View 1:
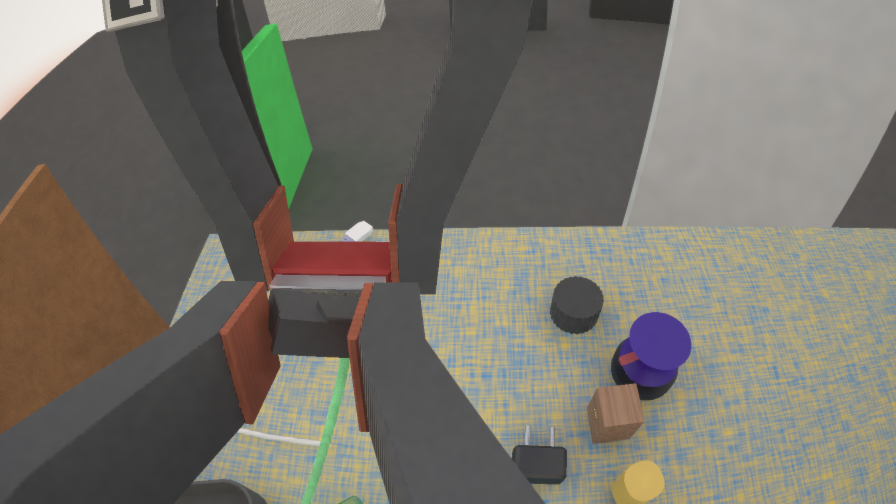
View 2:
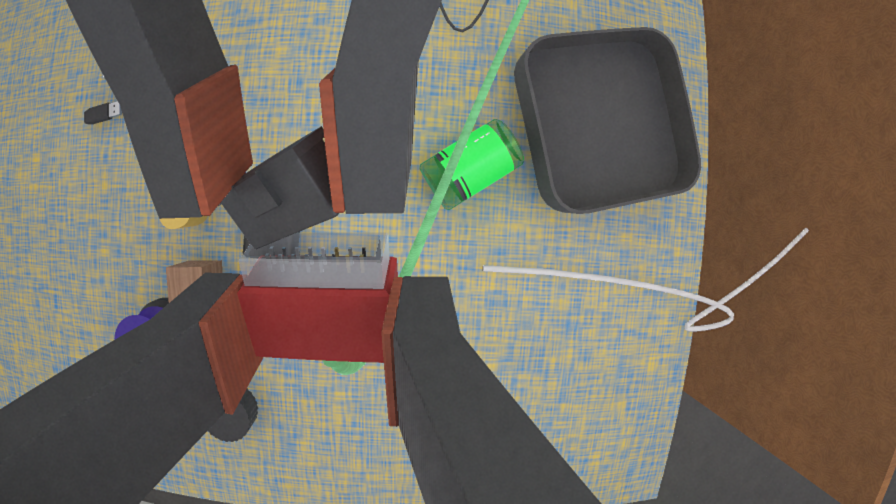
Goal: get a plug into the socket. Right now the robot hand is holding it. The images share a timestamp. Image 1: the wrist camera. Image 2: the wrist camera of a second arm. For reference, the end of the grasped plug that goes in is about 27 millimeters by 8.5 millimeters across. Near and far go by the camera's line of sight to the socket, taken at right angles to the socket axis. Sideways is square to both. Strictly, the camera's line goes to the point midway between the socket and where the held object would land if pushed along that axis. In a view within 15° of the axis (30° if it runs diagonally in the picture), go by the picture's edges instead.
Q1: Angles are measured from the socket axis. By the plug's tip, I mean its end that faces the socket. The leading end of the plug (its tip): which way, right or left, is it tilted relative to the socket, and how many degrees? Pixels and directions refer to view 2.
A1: Right, 27°
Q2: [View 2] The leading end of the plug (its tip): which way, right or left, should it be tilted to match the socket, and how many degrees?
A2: Left, 27°
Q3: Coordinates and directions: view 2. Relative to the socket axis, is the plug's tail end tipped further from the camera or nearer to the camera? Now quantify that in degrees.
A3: Further, 13°
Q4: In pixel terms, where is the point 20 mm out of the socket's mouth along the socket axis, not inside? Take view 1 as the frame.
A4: [308, 353]
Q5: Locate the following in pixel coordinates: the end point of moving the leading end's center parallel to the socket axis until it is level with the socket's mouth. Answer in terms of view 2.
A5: [307, 255]
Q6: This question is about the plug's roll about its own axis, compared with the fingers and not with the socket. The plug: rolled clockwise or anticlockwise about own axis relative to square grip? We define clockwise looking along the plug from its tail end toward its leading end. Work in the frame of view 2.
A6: Clockwise
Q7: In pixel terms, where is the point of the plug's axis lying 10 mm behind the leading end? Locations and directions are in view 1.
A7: [331, 330]
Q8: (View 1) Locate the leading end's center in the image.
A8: [319, 308]
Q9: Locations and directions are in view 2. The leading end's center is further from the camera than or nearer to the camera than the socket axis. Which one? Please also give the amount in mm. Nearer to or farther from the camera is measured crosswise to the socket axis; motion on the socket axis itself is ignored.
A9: Nearer, 3.9 mm
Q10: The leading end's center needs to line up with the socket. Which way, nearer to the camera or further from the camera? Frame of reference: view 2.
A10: Further
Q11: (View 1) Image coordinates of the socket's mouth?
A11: [326, 307]
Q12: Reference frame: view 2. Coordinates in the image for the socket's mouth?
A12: [313, 245]
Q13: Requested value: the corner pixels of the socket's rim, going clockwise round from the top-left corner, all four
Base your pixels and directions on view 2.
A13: [260, 234], [380, 234], [375, 257], [246, 255]
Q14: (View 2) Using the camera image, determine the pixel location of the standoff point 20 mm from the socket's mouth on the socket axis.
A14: [302, 155]
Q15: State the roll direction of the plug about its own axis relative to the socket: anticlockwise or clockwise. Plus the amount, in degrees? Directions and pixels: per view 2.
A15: Clockwise, 22°
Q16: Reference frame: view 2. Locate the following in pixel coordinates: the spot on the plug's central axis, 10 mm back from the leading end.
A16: [273, 182]
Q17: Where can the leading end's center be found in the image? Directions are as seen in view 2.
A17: [302, 223]
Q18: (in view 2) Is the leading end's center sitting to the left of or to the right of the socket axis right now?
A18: Left
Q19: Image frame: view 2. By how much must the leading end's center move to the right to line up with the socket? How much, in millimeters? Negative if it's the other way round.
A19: 1.6
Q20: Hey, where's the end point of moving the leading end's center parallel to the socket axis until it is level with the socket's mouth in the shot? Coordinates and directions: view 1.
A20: [325, 294]
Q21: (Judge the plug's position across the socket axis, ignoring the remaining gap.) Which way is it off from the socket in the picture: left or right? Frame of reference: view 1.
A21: Left
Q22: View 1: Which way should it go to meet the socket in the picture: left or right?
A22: Right
